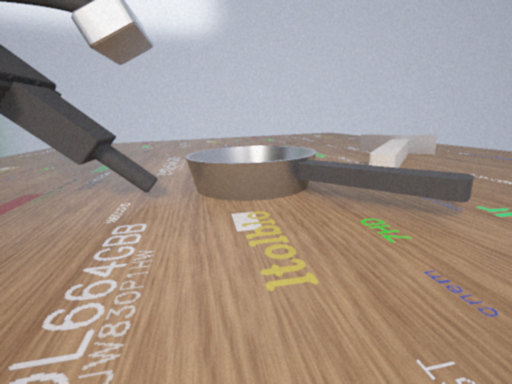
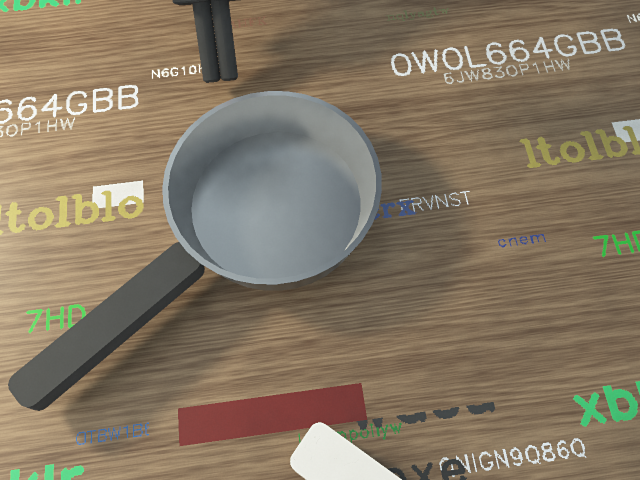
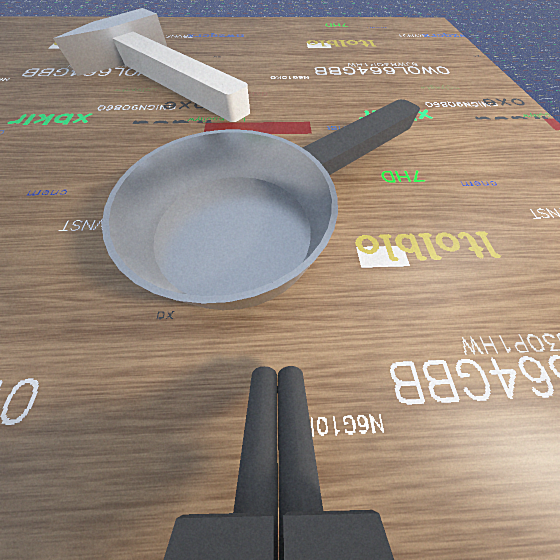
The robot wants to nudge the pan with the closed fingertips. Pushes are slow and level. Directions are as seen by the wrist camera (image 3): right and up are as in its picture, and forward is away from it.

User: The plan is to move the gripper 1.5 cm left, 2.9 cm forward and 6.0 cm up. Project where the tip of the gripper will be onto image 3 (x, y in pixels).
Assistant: (254, 257)

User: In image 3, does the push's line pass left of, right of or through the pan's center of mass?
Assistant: Through it

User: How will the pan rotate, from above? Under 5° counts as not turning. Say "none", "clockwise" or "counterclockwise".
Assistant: none

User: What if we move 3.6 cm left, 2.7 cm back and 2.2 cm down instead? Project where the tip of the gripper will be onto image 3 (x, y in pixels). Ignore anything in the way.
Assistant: (176, 468)
